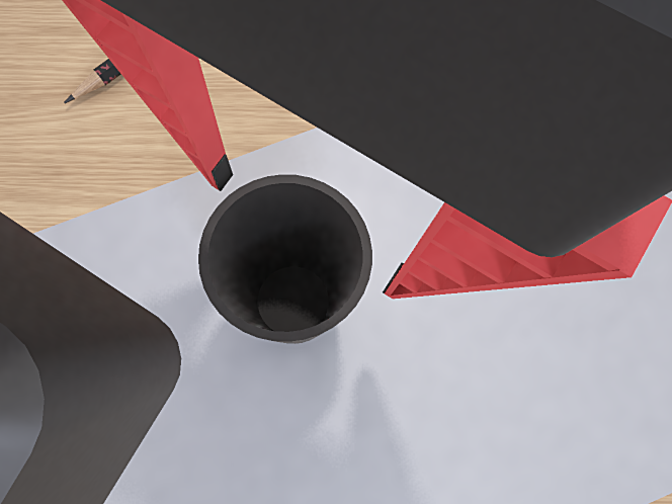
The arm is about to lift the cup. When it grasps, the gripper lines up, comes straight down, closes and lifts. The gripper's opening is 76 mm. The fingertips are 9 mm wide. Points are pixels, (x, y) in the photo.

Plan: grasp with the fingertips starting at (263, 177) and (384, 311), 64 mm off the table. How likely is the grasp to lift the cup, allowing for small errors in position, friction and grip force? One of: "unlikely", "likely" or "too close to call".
too close to call
